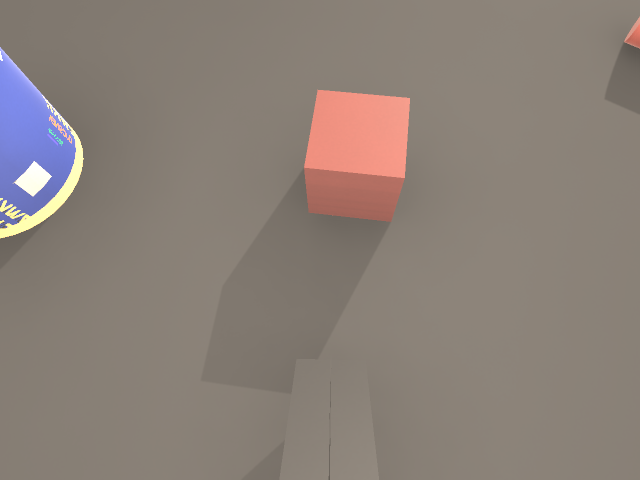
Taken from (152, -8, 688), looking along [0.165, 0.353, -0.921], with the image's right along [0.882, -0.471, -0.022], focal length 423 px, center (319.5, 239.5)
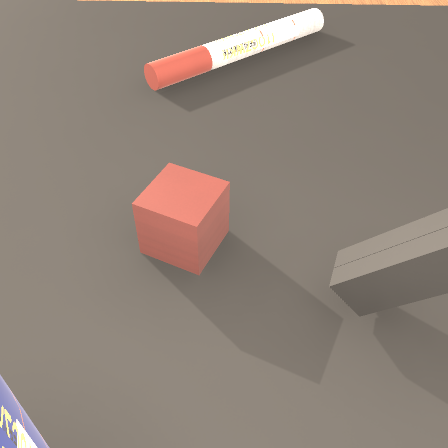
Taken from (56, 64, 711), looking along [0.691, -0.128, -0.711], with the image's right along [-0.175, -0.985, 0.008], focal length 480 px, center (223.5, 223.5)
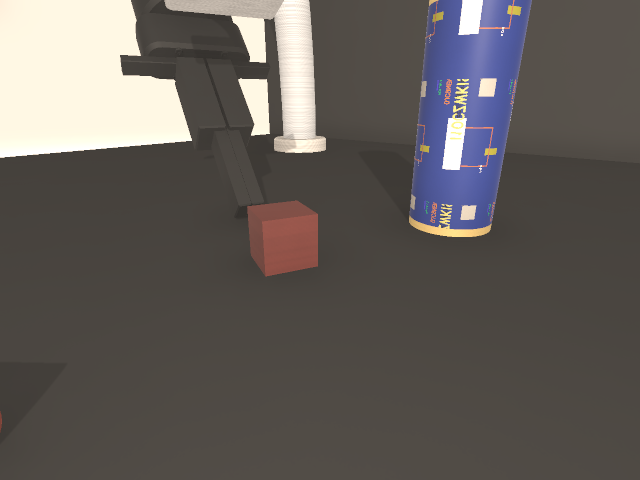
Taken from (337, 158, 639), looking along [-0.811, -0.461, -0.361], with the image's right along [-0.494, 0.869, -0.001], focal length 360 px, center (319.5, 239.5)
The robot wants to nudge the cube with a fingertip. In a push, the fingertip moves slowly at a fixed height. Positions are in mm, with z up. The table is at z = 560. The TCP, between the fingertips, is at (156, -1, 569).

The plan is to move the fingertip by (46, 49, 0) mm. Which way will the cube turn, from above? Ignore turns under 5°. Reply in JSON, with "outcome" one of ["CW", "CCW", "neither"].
{"outcome": "CCW"}
